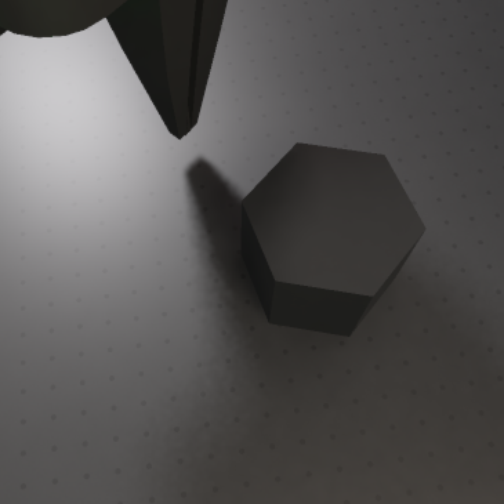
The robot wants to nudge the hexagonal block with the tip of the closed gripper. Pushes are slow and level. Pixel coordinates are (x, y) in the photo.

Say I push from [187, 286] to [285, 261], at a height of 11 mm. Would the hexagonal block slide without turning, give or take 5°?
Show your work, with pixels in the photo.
In the photo, it goes mostly right.
The center of mass is at [324, 242]. Projected to the push's height, it's at [321, 252].
The push's line passes through the center of mass.
Pushing right, through the center of mass, slides it with almost no turn.
Answer: Yes
